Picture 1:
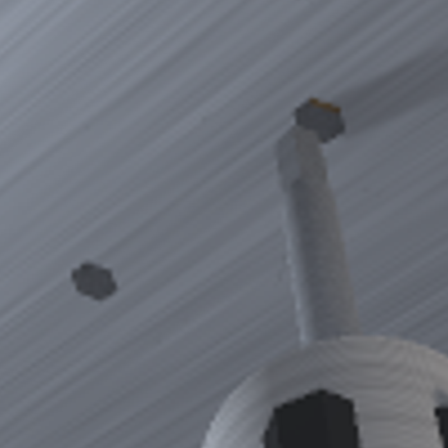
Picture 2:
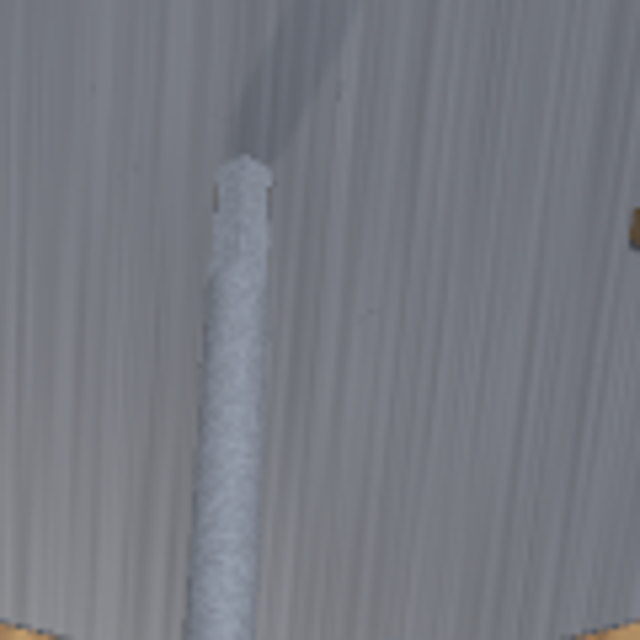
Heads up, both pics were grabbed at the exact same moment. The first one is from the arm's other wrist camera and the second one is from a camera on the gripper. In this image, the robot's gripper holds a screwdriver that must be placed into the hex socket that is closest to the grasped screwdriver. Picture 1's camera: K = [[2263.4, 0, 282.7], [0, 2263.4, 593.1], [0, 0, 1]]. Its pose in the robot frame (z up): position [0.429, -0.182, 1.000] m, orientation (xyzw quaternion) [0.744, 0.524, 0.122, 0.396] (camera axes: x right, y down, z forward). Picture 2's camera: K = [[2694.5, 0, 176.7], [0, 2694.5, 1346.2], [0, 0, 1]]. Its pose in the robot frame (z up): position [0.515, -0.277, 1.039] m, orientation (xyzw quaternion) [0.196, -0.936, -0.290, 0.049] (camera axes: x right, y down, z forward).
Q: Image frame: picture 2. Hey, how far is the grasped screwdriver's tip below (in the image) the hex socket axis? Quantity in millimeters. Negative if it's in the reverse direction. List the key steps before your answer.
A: Tip at (243, 180), hex socket at (242, 200)
Gap along the axis ≈ 2.0 mm
Pushed straight in, it lands at (243, 173)
Its miss has a component of 27.0 px toward the top of the picture
Scale that way ≈ 18.49 px/mm
Offset = 27.0 / 18.49 = 1.5 mm
Answer: -1.5
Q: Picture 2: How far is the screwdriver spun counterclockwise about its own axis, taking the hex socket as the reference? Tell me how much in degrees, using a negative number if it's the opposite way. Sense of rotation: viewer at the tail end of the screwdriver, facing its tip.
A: 1
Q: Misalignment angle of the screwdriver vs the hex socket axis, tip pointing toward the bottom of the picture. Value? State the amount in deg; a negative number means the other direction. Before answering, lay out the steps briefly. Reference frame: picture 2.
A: Tip at (243, 180)
30 mm back along its center line: (225, 536)
If it were straight, that would be at (243, 308)
The difference has a component of 242.4 px toward the bottom of the picture
At about 20.61 px/mm, that's 242.4 / 20.61 = 11.8 mm
Its tail end leans asin(11.8 / 30) = 23° that way, so its tip points toward the top of the picture
Answer: -23
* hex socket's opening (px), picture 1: (319, 120)
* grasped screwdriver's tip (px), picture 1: (298, 148)
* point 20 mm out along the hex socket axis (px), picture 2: (242, 281)
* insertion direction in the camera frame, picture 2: [0.02, -0.56, 0.83]
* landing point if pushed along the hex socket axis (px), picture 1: (305, 131)
